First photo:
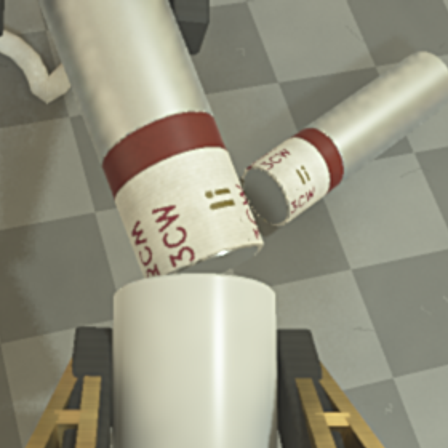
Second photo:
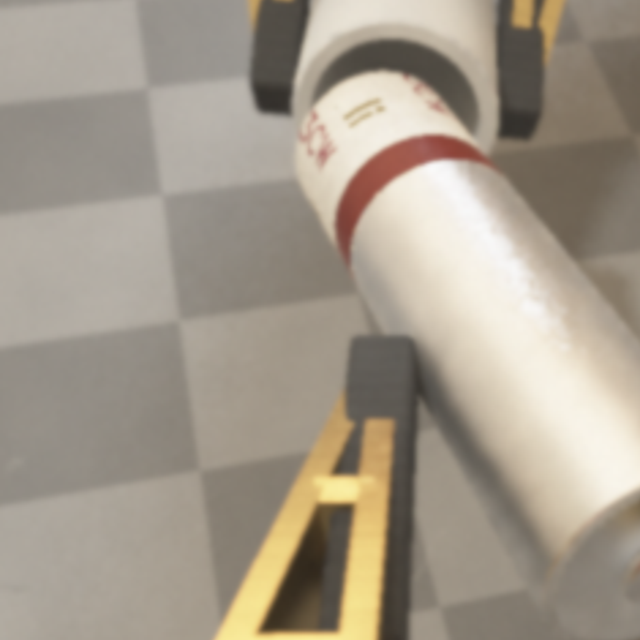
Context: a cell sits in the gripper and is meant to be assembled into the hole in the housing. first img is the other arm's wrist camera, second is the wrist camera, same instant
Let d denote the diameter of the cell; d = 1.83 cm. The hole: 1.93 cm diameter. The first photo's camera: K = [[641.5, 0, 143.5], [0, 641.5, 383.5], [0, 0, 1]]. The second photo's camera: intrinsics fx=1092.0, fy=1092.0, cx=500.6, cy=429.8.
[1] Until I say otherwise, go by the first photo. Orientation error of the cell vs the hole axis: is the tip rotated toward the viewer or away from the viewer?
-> away
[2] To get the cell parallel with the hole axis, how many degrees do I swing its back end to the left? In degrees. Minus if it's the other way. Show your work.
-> Tip at (206, 270)
30 mm back along its center line: (135, 87)
If it were straight, that would be at (205, 83)
The difference has a component of 69.3 px to the left
At about 6.51 px/mm, that's 69.3 / 6.51 = 10.6 mm
Its back end leans asin(10.6 / 30) = 21° that way, so its tip points to the right
Answer: -21
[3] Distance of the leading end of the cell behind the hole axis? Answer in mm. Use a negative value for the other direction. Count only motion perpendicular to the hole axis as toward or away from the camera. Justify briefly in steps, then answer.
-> The first photo: tip at (206, 270), hole at (193, 296)
The second photo: tip at (374, 149), hole at (396, 119)
Let g be the gap along the axis, d the offset away from the first photo's camera, and s the offset to the right in the first photo
s ≈ 1.9 mm
In the first photo it looks 3.8 mm out along the axis: 0.97 g - 0.26 d = 3.8
In the second photo it looks 3.6 mm out along the axis: 0.49 g + 0.87 d - 0.07 s = 3.6
Solving: g = 4.4 mm, d = 1.8 mm
Answer: 1.8
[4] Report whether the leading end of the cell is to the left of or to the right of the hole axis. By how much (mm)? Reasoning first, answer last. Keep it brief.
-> Tip at (206, 270), hole at (193, 296)
Gap along the axis ≈ 4.4 mm
Pushed straight in, it lands at (206, 299)
Its miss has a component of 13.1 px to the right
Scale that way ≈ 6.79 px/mm
Offset = 13.1 / 6.79 = 1.9 mm
Answer: 1.9 mm right
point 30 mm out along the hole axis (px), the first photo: (193, 103)
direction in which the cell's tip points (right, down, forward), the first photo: [0.35, 0.93, -0.04]
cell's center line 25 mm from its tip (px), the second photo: (456, 269)
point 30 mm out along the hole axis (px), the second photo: (382, 278)
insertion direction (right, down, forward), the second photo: [-0.03, -0.71, 0.71]
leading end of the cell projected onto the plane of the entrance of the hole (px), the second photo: (376, 129)
